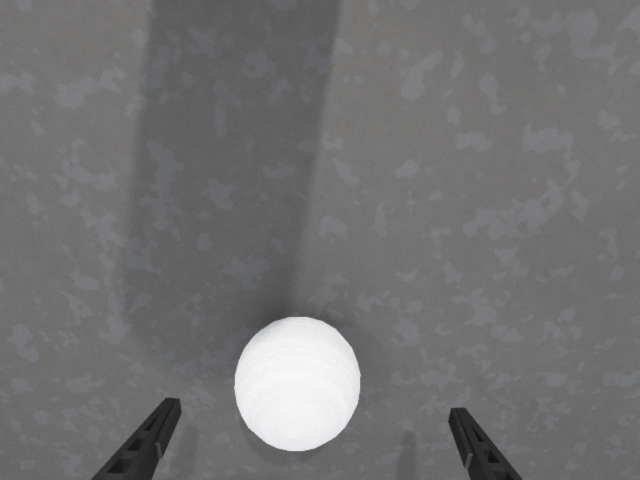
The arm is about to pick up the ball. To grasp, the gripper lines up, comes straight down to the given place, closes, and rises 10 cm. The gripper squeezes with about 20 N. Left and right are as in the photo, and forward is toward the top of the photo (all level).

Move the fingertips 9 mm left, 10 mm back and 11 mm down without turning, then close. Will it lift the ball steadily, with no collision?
Yes

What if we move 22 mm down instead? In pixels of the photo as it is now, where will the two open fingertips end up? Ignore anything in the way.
(199, 363) and (433, 371)

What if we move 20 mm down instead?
(197, 366) and (434, 374)
